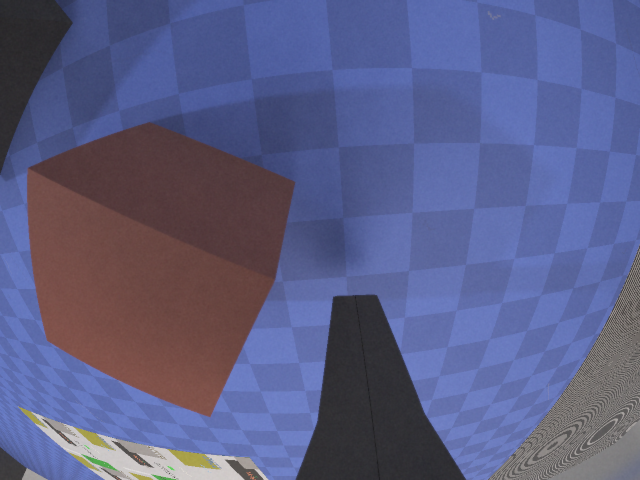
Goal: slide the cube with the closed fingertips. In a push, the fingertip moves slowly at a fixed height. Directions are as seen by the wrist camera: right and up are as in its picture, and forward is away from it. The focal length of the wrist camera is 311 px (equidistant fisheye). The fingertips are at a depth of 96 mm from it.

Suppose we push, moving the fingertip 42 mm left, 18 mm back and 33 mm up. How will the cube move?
It slides, and turns counterclockwise by about 30° (seen from above).
